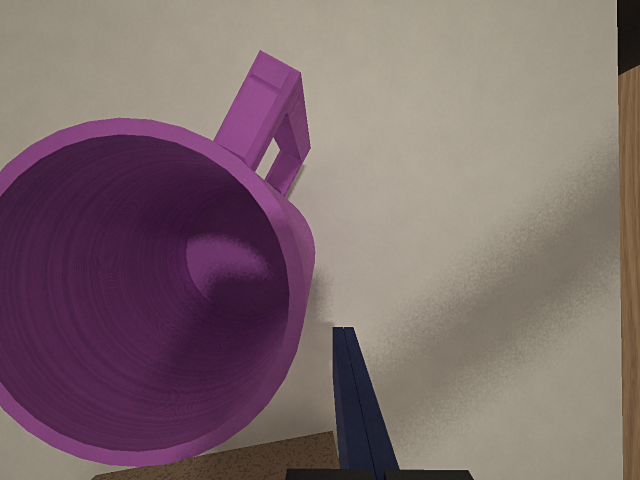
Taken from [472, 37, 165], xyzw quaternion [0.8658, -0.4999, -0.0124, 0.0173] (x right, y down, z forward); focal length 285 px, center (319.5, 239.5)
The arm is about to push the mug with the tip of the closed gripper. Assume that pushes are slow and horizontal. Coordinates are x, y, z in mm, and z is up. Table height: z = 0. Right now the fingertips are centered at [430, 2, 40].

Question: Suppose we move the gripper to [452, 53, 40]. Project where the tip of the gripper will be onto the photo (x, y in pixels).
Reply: [268, 248]

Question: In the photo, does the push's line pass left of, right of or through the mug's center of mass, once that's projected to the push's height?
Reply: Right of it

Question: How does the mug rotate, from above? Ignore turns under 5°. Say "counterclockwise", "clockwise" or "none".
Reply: counterclockwise

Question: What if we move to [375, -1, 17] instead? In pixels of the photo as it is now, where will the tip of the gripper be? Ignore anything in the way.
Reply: [293, 419]

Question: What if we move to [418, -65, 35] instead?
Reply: [452, 435]
